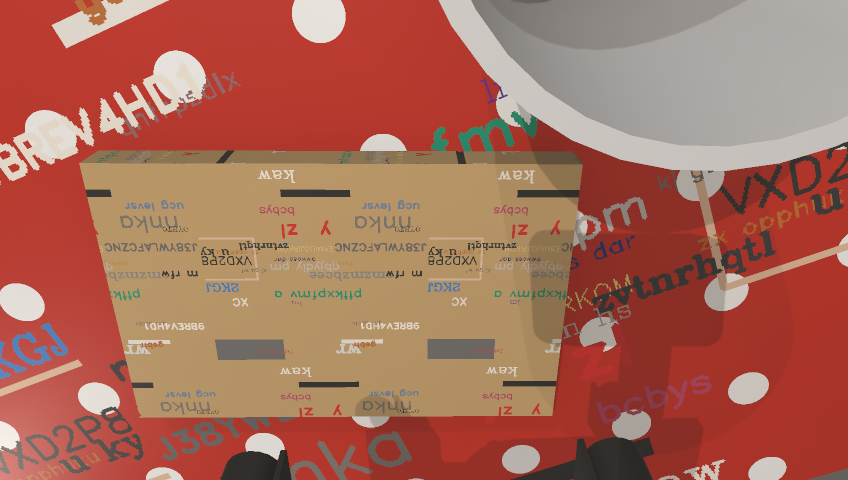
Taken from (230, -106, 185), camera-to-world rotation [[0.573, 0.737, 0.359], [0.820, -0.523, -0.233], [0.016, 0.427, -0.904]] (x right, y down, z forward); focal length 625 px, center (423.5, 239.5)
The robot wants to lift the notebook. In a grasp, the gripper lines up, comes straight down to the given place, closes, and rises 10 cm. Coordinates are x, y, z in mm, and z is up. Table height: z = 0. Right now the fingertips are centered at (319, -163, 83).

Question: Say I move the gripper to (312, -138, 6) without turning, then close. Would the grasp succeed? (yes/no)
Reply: no

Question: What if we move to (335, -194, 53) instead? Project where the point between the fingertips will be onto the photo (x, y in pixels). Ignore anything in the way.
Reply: (373, 475)

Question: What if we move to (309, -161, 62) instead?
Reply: (414, 381)
